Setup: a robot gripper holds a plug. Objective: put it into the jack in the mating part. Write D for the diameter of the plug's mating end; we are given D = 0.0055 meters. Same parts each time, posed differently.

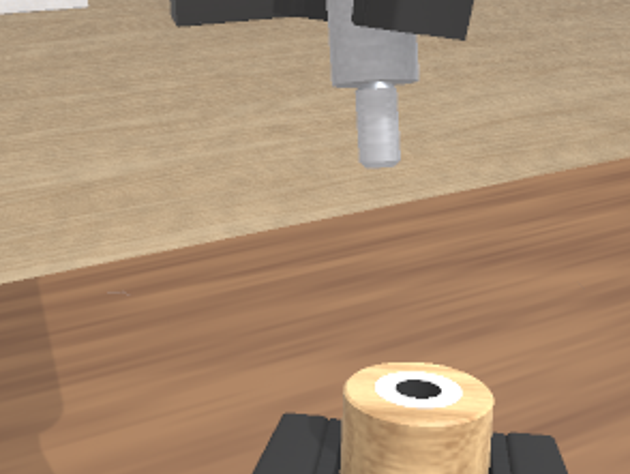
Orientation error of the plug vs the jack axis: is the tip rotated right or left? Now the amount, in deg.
right, 6°

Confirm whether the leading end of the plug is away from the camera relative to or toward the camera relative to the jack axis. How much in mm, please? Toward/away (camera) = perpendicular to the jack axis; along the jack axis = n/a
away, 1.9 mm

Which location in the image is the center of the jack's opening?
(418, 389)

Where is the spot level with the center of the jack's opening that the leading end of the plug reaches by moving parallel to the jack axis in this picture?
(370, 380)

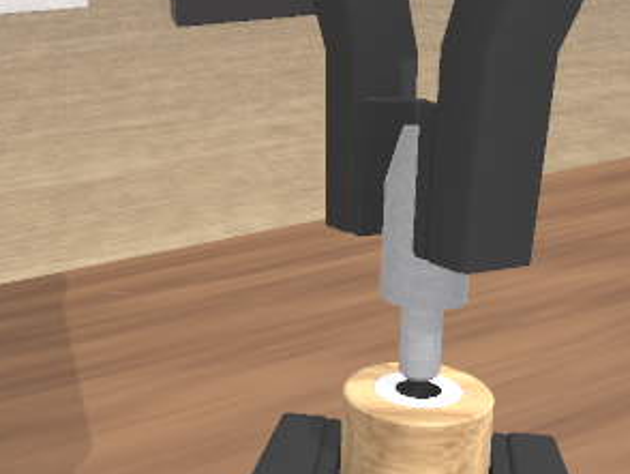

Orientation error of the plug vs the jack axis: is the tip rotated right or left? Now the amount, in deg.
0°

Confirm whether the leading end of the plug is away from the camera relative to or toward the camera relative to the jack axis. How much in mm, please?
0.0 mm

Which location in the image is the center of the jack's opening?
(418, 389)

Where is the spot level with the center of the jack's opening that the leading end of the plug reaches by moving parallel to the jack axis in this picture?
(418, 389)

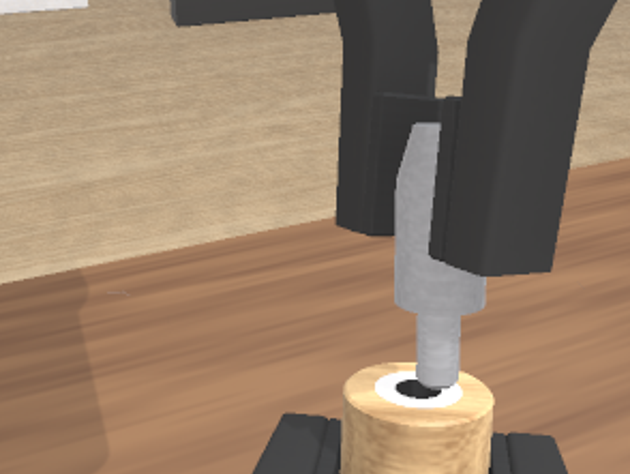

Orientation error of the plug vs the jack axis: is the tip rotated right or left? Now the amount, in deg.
right, 2°

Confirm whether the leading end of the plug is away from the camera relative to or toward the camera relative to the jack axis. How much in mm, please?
toward, 3.3 mm

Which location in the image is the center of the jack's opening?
(418, 389)

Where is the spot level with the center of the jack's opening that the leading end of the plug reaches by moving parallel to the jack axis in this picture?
(436, 401)

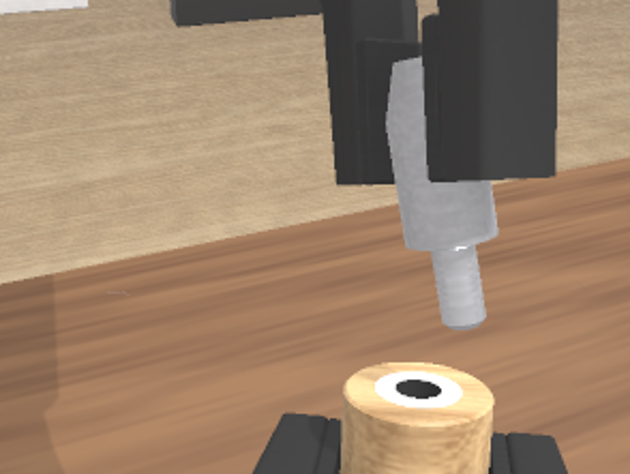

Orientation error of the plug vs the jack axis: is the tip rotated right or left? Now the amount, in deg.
right, 12°

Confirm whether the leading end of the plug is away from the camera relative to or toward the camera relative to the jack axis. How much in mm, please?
toward, 5.1 mm

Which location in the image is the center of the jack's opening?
(418, 389)

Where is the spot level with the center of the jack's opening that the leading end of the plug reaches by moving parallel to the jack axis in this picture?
(459, 409)
